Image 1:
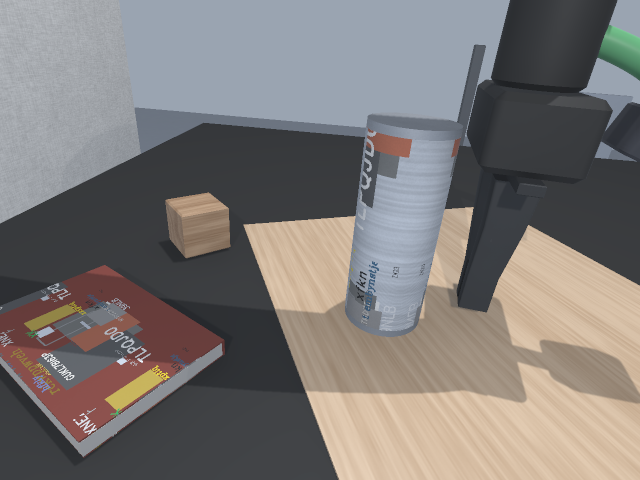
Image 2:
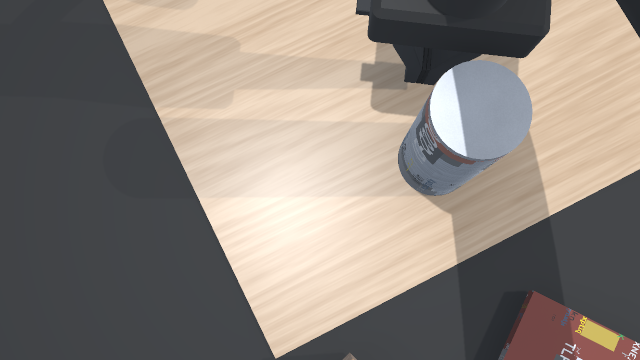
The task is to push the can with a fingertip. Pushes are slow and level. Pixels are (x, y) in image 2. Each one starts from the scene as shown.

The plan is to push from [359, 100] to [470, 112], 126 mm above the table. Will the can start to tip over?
Yes.

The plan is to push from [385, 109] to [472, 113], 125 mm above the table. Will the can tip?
Yes.
